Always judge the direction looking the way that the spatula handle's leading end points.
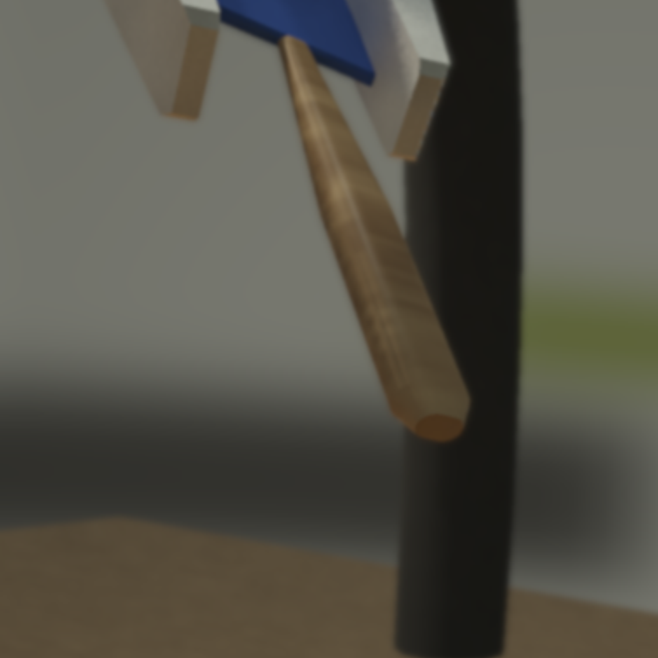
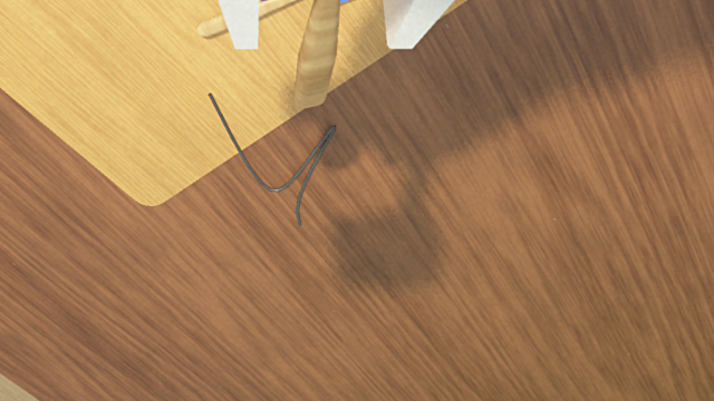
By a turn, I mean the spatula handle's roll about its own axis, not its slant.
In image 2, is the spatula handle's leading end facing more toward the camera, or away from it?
away

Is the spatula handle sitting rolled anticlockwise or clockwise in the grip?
anticlockwise
